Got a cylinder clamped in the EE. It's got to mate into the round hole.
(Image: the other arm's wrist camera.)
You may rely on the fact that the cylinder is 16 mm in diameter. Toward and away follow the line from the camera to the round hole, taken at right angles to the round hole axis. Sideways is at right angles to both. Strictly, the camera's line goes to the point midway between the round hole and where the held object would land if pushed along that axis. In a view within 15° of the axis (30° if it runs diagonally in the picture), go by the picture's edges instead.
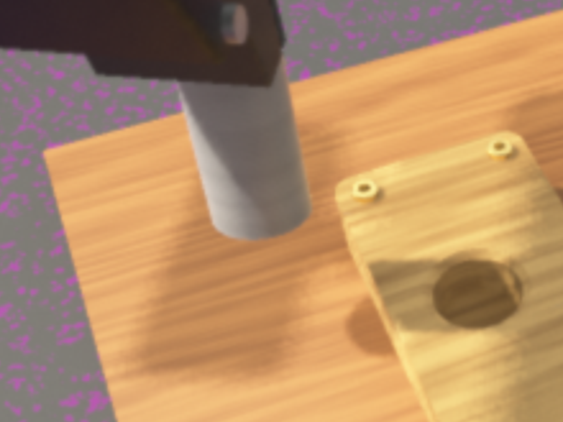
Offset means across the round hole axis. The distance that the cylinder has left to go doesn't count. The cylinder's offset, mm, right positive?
-32.1 mm
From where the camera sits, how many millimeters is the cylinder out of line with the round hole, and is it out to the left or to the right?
32.1 mm, to the left
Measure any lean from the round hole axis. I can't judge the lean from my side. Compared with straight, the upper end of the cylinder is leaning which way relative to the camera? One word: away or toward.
away
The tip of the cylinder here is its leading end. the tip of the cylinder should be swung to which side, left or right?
right
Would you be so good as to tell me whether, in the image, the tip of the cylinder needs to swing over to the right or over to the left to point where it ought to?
It needs to swing 4° over to the right.
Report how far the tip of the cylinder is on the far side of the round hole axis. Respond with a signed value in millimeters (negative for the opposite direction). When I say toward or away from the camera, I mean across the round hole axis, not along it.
12.1
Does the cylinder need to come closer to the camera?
Yes.
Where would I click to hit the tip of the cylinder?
(262, 211)
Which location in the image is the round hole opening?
(477, 288)
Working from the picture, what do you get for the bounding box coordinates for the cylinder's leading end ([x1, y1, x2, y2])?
[212, 185, 311, 239]
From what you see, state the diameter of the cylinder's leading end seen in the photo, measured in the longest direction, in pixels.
101
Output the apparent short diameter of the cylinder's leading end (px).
53
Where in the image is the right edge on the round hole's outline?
(521, 278)
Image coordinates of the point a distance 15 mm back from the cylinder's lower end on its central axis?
(245, 135)
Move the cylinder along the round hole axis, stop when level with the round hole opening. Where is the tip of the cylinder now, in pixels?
(286, 278)
